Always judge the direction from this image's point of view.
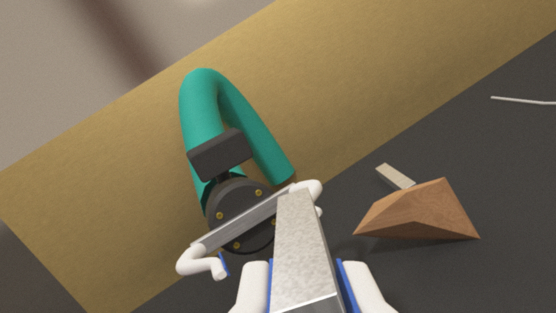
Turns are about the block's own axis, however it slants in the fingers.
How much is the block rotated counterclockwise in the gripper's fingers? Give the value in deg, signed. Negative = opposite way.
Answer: 20
